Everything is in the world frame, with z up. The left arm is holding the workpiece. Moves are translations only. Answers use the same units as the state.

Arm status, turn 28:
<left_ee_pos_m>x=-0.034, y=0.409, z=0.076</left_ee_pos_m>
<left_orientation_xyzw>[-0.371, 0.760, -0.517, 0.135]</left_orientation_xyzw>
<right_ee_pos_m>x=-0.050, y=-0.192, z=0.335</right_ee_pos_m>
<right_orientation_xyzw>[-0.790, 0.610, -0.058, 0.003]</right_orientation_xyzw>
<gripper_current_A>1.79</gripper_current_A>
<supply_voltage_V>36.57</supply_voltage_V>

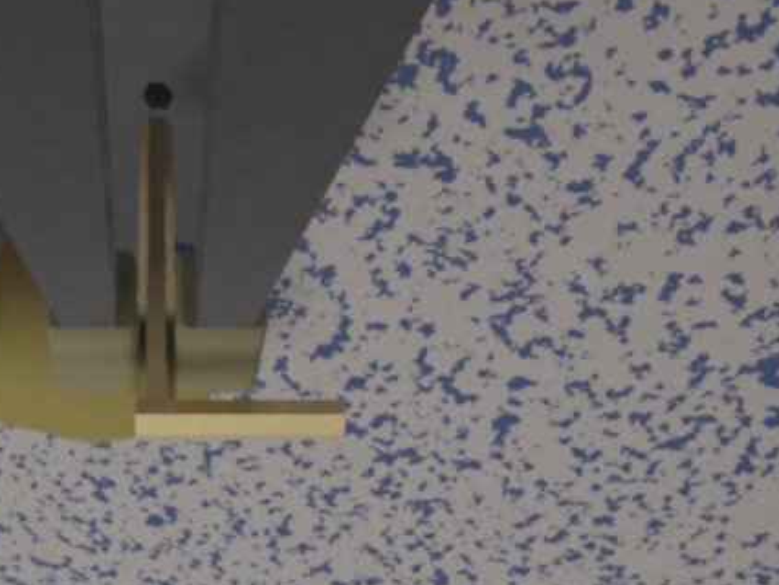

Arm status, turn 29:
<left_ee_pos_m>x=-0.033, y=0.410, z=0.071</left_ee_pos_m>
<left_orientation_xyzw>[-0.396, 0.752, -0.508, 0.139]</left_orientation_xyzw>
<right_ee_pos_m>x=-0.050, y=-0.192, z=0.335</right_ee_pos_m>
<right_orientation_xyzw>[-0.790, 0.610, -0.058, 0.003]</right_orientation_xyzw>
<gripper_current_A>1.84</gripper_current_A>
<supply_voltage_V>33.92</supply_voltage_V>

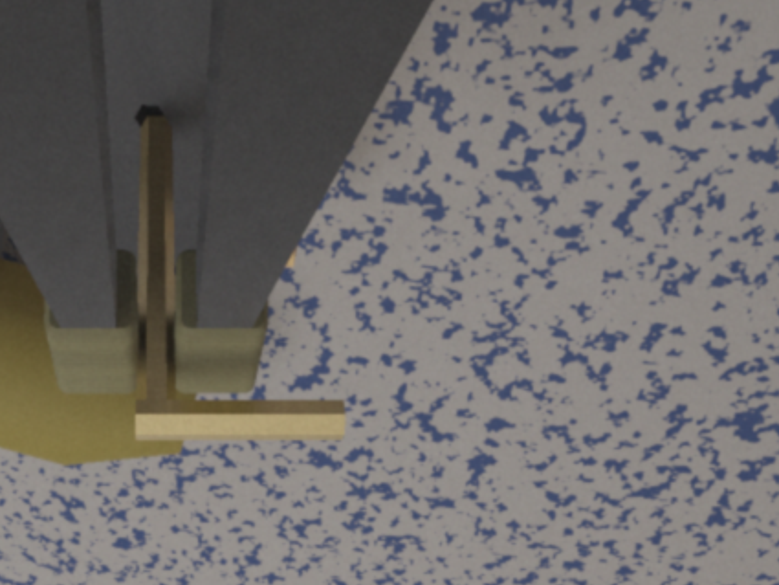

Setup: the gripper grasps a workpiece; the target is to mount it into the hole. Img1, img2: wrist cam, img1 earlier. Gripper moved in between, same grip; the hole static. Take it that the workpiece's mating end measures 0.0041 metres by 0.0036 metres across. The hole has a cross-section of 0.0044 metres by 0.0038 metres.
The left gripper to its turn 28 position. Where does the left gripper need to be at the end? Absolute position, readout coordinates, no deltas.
x=-0.034, y=0.409, z=0.076

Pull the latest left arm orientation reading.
[-0.396, 0.752, -0.508, 0.139]

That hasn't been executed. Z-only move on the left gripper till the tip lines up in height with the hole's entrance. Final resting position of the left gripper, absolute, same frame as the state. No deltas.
x=-0.033, y=0.410, z=0.069

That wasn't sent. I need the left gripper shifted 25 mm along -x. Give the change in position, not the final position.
x=-0.025, y=0.000, z=0.000
